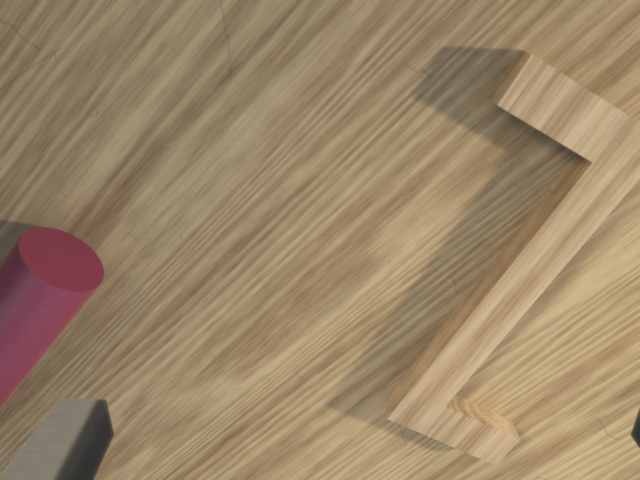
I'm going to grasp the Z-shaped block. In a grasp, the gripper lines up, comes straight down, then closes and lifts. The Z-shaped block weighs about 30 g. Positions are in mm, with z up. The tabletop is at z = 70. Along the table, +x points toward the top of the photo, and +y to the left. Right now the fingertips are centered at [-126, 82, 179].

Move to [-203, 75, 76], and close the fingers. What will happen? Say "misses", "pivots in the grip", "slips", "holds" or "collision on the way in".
holds
